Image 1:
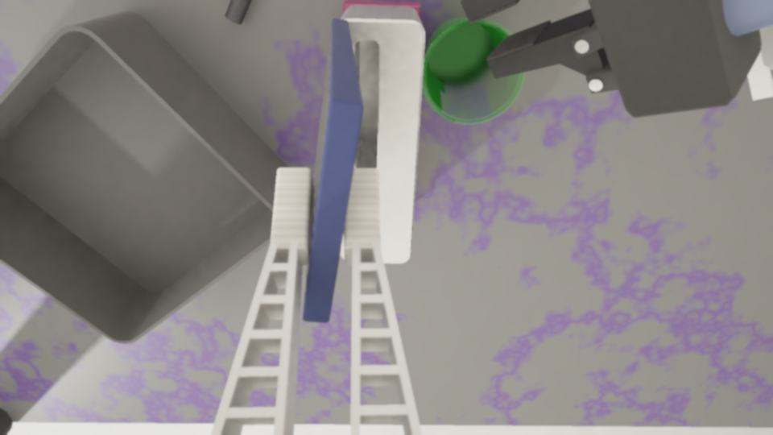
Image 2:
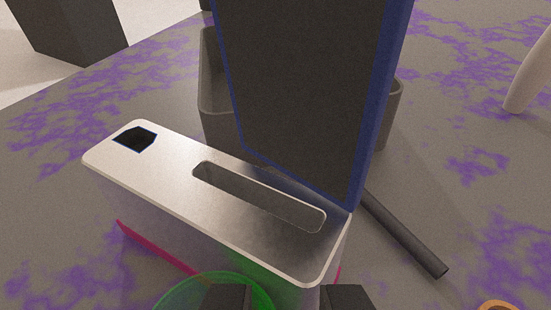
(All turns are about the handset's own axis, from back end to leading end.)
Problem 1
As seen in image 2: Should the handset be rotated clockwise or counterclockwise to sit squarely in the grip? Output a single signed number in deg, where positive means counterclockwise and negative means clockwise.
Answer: 9

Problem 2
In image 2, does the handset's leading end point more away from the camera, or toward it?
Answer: Away

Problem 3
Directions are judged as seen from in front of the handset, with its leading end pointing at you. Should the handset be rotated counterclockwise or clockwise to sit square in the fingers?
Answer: Clockwise
